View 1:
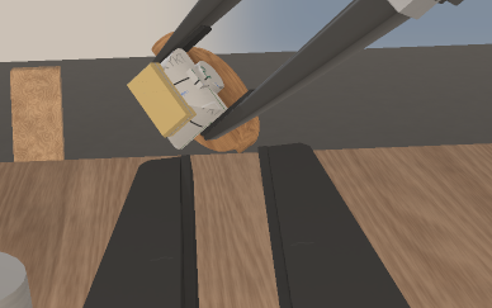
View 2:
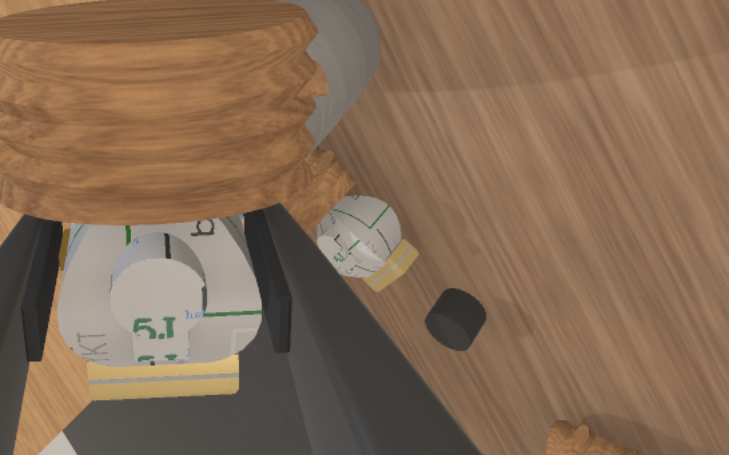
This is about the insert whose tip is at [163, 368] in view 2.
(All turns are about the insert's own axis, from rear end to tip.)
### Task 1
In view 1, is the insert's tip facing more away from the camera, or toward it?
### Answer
Toward
